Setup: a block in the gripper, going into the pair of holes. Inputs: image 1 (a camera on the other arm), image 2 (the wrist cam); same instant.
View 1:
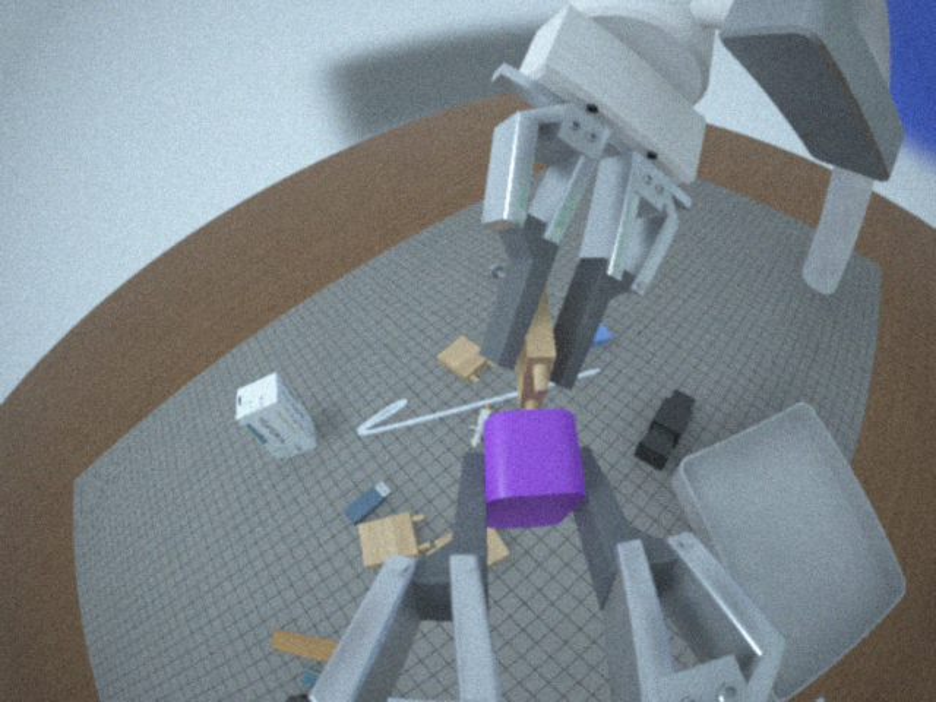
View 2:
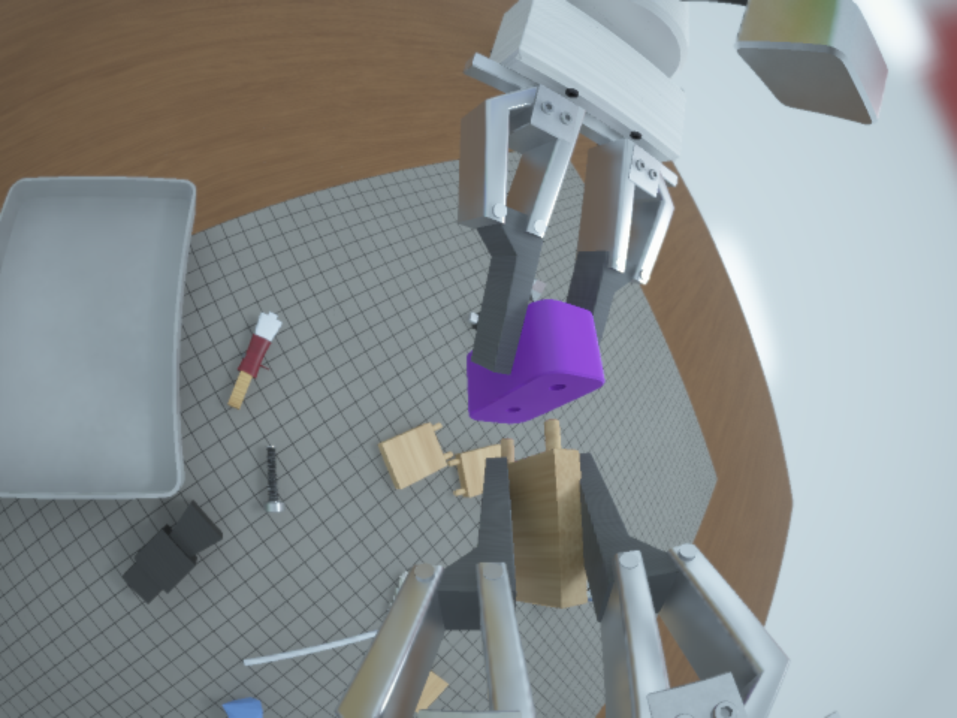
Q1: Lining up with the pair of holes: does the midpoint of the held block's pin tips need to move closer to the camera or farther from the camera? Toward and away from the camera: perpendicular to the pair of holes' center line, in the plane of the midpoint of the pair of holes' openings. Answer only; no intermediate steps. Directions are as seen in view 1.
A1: closer
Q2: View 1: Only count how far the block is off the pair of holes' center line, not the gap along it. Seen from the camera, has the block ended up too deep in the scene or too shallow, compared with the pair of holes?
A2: Too deep
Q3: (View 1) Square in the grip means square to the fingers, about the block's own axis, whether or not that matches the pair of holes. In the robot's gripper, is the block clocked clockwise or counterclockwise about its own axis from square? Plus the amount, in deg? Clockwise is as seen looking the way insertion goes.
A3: 31.2° clockwise
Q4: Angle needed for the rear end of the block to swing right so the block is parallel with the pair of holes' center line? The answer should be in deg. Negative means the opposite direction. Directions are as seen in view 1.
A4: -2.0
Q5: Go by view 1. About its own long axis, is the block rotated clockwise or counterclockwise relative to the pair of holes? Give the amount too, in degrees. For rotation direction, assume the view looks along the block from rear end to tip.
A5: 0.9° counterclockwise
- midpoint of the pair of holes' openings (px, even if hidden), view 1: (530, 439)
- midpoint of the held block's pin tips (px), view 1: (537, 410)
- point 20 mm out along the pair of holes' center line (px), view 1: (525, 389)
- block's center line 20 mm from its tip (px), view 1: (533, 363)
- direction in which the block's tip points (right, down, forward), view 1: [-0.02, 0.82, -0.56]
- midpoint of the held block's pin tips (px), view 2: (527, 430)
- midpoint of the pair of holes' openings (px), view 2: (534, 399)
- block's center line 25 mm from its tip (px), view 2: (531, 504)
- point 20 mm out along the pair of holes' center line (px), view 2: (539, 455)
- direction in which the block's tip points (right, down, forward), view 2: [-0.01, -0.91, 0.42]
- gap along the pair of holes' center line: 11 mm
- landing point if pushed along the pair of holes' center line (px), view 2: (524, 398)
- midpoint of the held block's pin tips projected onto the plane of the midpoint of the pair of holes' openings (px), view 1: (540, 439)
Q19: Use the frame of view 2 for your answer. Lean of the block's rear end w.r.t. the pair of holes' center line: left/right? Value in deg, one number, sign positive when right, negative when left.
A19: -1.6
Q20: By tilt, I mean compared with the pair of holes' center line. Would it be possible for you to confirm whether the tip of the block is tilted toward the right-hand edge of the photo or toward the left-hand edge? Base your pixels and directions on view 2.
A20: It is tilted toward the right-hand edge.
